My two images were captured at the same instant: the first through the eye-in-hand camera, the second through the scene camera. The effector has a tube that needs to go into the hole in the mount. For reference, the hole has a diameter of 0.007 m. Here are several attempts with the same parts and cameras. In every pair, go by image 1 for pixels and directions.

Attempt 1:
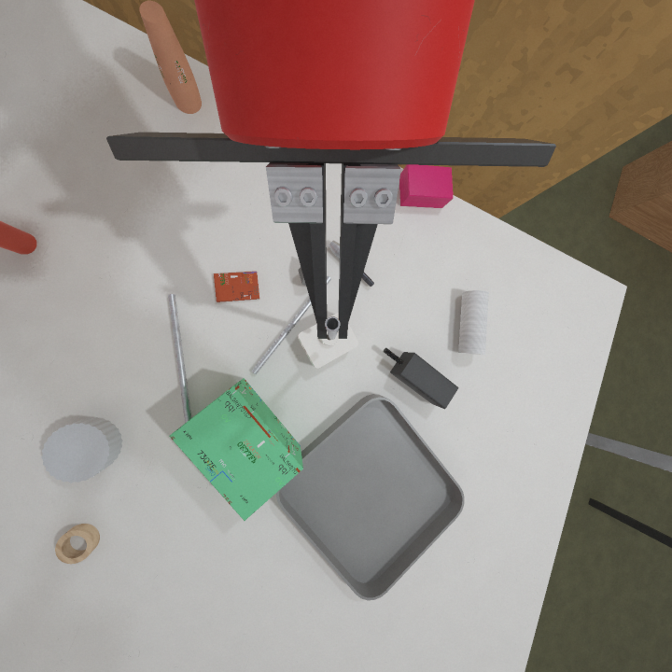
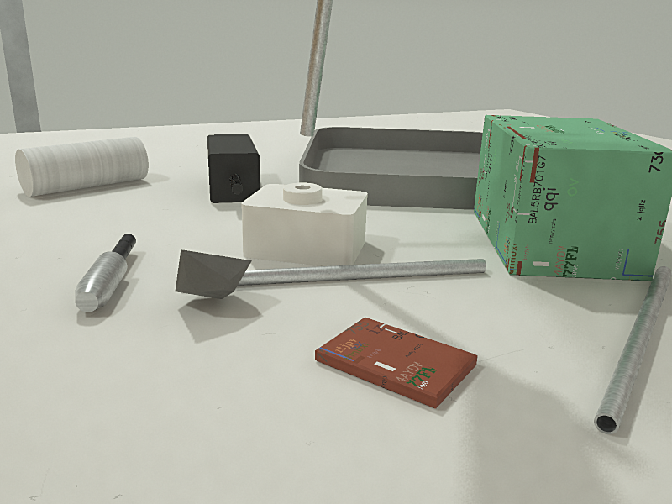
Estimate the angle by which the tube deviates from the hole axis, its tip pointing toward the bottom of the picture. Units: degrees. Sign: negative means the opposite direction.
0

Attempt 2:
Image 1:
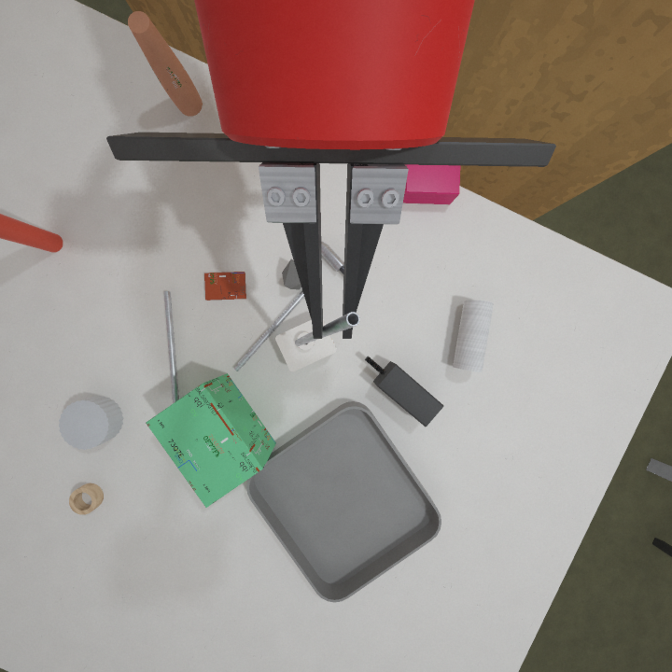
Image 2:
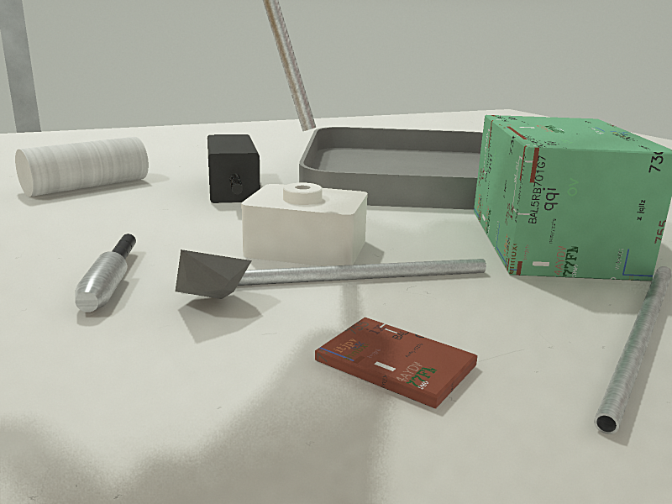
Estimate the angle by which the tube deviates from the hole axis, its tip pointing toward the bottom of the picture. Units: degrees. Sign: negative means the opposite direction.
+7
